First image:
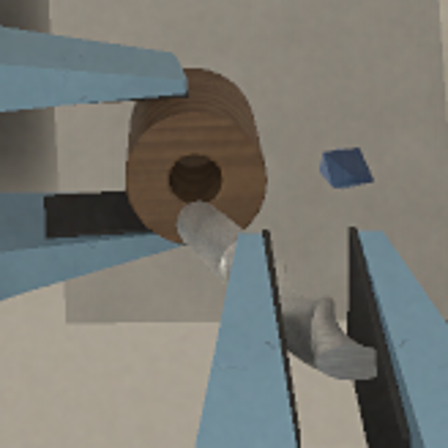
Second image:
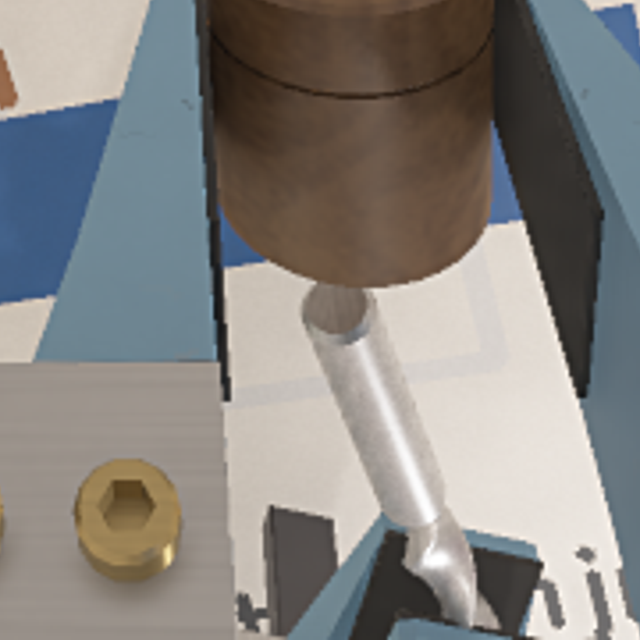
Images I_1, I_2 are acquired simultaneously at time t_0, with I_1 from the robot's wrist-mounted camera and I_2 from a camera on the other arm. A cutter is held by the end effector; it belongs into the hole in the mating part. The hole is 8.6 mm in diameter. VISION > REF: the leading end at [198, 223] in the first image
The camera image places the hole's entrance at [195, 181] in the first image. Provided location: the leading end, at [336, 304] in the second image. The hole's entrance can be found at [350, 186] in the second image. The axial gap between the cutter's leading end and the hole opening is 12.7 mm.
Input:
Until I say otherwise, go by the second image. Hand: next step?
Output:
Tilt the cutter's rear end 12° left and 12° toward the camera, pivoting on its leading end. Move the cutter 1.5 mm right. Then slide it straight in.
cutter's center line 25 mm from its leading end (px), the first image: [238, 259]
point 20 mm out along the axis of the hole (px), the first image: [199, 235]
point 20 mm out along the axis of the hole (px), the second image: [355, 369]
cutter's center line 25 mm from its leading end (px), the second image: [399, 462]
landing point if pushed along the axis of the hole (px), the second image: [332, 187]
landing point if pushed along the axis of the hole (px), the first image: [196, 189]

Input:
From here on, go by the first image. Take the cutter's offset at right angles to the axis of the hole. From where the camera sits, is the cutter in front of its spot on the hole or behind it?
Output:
behind

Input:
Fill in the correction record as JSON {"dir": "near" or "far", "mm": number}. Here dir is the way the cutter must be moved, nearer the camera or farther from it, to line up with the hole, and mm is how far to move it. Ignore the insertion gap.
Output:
{"dir": "near", "mm": 1.5}
